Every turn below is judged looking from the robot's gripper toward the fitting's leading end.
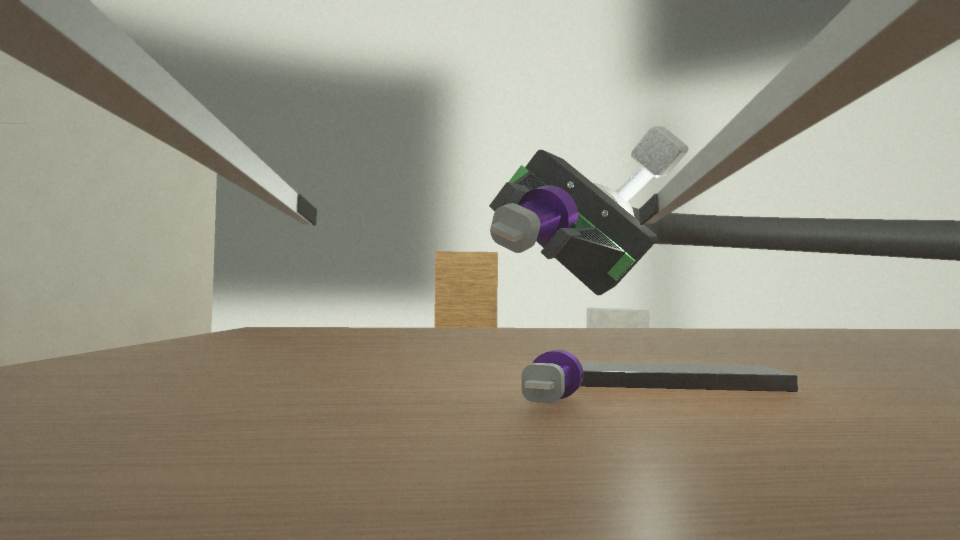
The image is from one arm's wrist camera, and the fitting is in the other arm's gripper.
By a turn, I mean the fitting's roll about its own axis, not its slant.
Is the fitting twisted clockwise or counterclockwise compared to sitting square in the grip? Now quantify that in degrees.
clockwise, 18°
